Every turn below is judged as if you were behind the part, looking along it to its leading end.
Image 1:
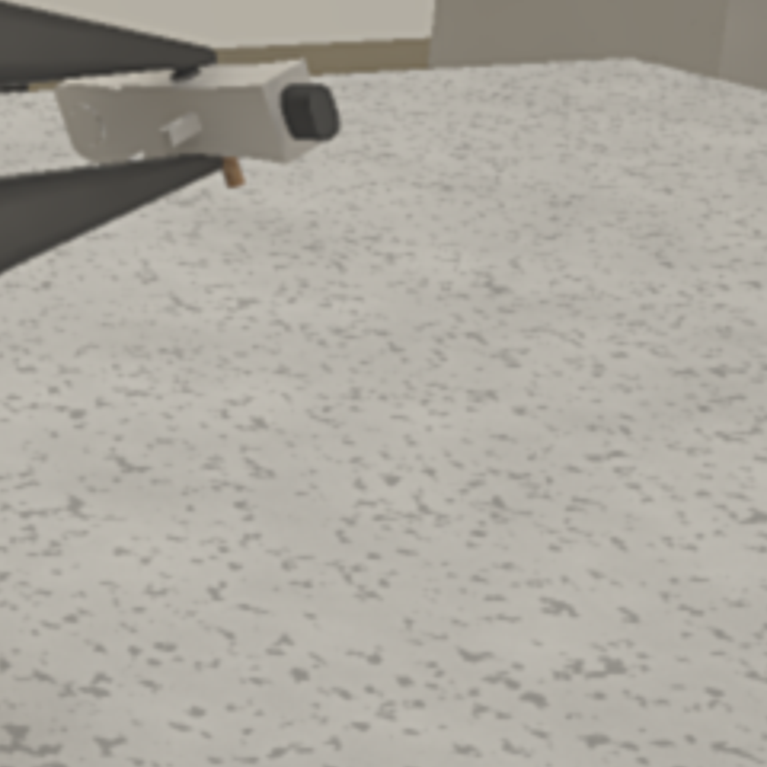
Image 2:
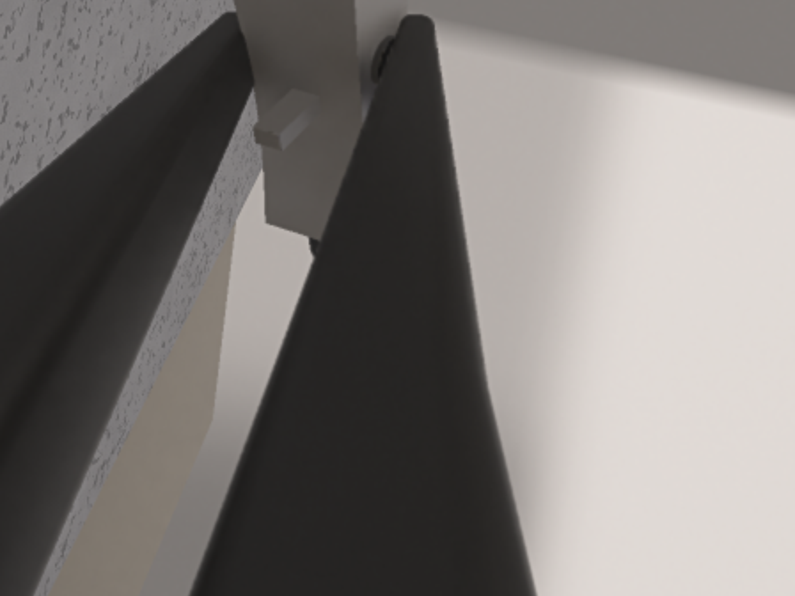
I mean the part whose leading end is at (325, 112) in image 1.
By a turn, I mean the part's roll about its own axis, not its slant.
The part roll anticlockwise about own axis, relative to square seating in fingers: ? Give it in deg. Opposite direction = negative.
-19
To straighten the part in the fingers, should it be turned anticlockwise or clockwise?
anticlockwise
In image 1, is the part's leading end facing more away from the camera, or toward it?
toward
